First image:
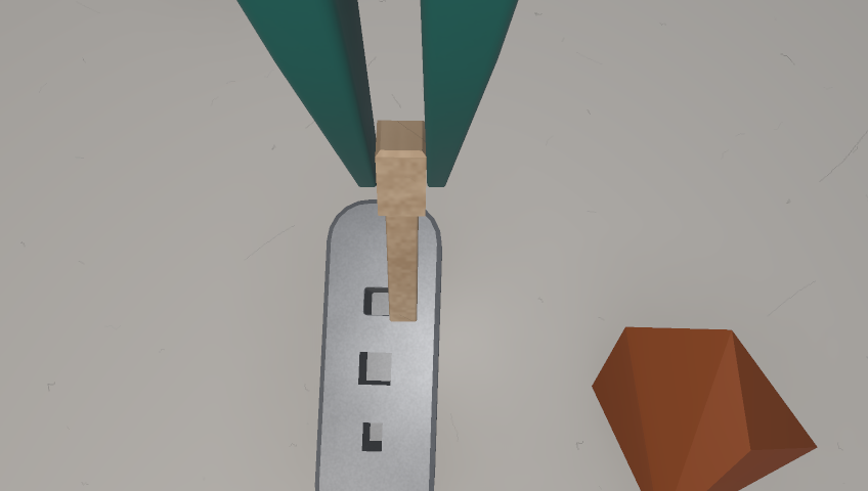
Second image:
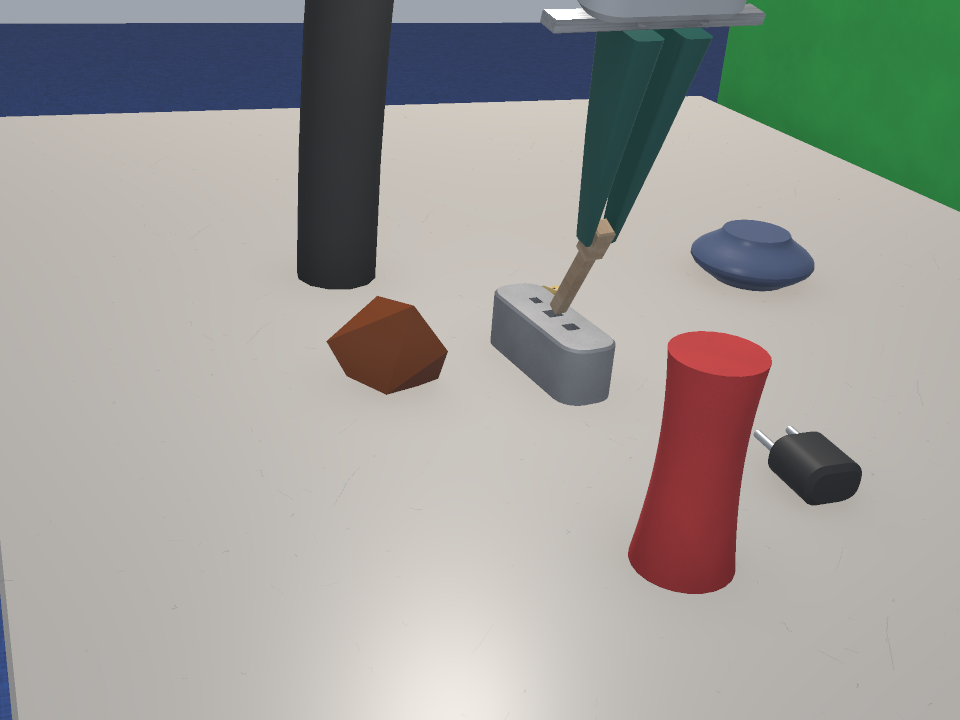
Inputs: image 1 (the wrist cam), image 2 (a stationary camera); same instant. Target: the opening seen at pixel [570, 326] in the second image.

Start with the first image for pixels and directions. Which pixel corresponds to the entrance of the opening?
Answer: [377, 301]
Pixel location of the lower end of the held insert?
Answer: [403, 310]
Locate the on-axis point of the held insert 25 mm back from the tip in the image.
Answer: [402, 257]
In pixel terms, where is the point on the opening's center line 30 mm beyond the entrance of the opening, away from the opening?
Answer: [368, 295]
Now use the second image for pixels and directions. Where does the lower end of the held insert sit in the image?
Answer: [557, 308]
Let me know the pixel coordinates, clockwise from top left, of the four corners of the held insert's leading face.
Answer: [550, 304], [560, 302], [565, 312], [555, 314]
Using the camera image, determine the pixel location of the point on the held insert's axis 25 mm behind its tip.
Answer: [573, 280]
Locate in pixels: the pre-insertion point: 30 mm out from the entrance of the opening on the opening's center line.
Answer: [576, 275]
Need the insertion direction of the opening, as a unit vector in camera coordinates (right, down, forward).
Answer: [-0.07, 0.89, 0.44]
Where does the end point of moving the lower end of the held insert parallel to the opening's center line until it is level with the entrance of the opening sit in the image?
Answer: [555, 326]
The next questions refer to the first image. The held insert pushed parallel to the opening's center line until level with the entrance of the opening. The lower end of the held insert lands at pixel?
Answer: [405, 312]
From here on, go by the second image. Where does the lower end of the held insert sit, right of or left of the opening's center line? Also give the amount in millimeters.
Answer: 8 mm left
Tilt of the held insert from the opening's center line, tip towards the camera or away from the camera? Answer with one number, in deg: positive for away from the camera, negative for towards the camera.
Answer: 26
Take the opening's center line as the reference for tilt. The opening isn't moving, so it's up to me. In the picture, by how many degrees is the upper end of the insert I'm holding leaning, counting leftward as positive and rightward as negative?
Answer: -15°
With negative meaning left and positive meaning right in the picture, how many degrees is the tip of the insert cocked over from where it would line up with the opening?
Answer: -15°
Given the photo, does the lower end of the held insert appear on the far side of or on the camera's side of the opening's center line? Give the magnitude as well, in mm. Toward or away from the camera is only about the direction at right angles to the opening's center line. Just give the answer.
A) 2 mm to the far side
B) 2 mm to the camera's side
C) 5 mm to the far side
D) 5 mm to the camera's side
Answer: B
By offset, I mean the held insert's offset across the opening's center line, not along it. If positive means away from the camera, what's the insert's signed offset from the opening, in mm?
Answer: -2 mm
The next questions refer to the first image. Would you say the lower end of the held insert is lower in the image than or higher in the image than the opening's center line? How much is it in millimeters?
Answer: 3 mm lower
